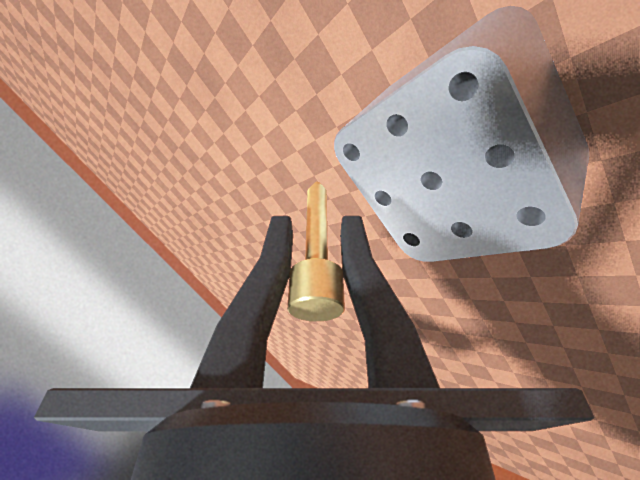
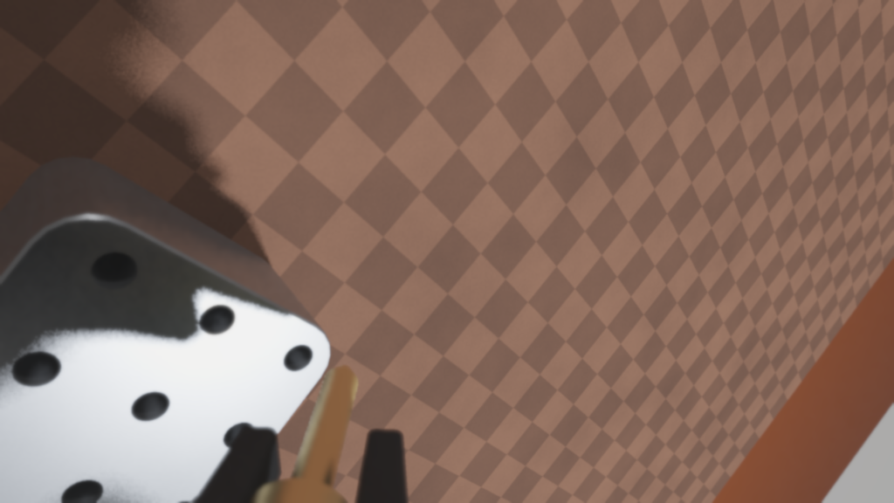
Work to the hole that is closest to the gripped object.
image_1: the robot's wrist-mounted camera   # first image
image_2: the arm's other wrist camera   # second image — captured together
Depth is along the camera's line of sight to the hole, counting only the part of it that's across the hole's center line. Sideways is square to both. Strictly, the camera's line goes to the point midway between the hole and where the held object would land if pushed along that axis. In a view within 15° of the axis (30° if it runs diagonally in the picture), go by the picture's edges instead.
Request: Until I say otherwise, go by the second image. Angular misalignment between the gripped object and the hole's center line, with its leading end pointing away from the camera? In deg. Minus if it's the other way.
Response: 18
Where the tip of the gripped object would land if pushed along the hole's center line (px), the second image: (314, 332)

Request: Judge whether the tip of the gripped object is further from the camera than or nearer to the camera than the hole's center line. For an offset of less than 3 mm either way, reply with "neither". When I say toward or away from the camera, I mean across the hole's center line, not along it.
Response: Nearer
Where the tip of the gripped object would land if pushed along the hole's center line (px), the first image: (340, 161)
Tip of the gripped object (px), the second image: (344, 369)

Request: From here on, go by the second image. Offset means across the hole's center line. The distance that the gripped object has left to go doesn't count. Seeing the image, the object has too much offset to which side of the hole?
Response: The right

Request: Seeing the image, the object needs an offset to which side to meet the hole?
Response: The left
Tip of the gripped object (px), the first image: (317, 184)
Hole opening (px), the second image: (298, 358)
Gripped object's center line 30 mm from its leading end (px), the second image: (316, 465)
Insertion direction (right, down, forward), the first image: [0.55, -0.65, 0.53]
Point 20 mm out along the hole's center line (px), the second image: (329, 402)
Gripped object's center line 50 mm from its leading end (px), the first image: (316, 297)
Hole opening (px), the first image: (351, 152)
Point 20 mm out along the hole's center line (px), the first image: (325, 178)

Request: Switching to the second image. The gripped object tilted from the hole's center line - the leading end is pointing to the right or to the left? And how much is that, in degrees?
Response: Right, 29°

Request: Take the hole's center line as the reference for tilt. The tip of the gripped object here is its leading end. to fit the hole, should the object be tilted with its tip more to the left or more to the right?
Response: left
